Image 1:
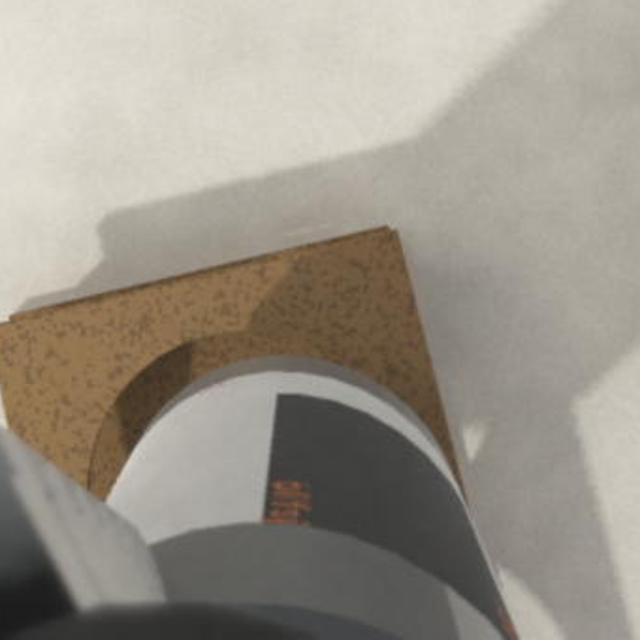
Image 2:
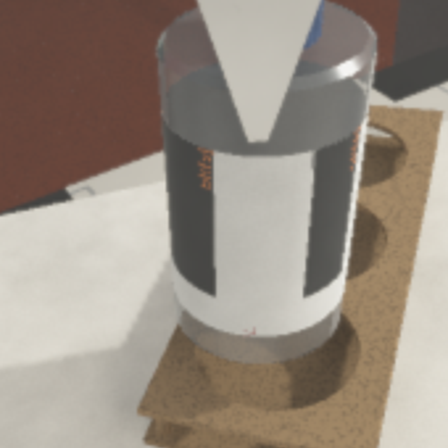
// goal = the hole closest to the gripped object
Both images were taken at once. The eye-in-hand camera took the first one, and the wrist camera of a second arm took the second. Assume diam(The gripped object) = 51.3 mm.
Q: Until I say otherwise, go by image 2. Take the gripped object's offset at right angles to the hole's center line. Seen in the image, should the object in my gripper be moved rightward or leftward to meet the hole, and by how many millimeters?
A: Rightward, 5.8 mm
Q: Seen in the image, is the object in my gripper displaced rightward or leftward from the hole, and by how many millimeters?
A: Leftward, 5.8 mm
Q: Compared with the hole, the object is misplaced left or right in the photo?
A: Left
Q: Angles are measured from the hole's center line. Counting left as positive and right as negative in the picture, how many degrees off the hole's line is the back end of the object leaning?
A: -3°
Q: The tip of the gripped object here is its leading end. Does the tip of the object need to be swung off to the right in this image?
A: Yes.
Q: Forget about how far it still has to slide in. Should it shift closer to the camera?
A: Yes
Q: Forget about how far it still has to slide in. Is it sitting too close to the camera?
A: No
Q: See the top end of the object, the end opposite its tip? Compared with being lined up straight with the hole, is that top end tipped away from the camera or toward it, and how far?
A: Away from the camera, 2 degrees.
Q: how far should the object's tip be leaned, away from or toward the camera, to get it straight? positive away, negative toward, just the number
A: +2°
